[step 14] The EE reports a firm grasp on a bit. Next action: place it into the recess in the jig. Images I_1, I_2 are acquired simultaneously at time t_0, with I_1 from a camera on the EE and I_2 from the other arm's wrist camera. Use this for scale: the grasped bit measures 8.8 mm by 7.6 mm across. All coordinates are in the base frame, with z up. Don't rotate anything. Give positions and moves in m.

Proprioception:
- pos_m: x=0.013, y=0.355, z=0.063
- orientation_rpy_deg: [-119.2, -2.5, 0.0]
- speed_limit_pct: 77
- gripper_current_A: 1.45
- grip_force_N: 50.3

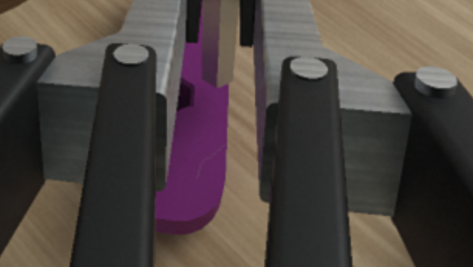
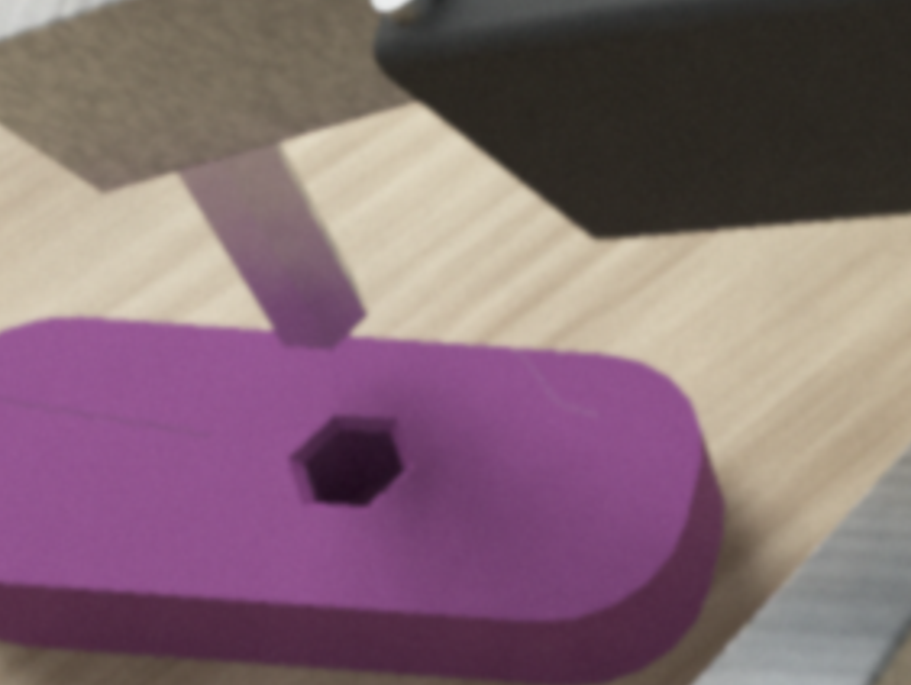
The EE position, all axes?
x=0.013, y=0.355, z=0.063
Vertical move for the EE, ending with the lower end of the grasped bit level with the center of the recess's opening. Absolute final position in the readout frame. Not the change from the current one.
x=0.013, y=0.355, z=0.055
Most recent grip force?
50.3 N
